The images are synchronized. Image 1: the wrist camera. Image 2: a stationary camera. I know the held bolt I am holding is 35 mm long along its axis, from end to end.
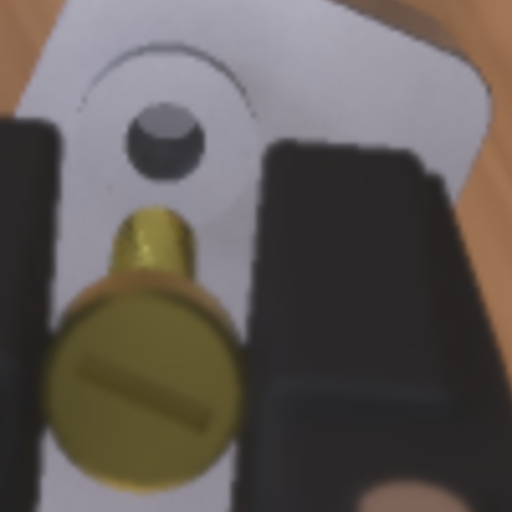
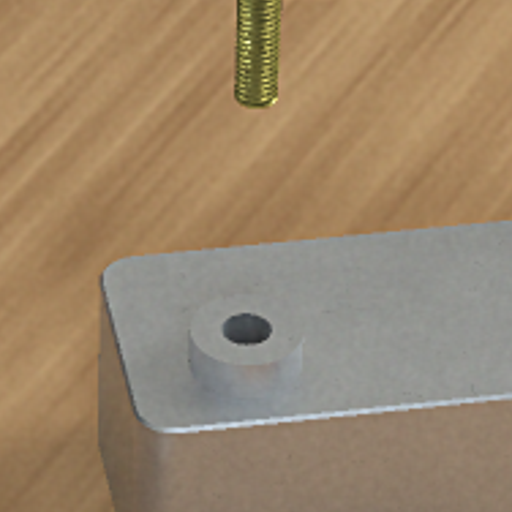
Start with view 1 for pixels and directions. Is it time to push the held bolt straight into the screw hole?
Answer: Yes. It's lined up and straight, so guide it straight in.
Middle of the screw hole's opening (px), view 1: (165, 142)
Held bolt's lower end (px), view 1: (155, 246)
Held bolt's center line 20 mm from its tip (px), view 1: (149, 319)
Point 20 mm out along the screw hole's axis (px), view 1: (161, 188)
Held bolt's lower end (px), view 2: (256, 97)
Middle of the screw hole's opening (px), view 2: (246, 329)
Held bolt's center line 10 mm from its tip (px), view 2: (258, 36)
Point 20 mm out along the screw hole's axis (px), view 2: (250, 215)
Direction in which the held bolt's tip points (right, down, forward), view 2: [-0.05, 0.81, 0.59]
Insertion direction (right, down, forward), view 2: [-0.05, 0.81, 0.59]
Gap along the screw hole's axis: 40.0 mm
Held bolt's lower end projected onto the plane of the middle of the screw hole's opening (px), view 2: (247, 329)
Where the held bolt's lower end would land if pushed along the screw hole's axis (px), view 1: (163, 143)
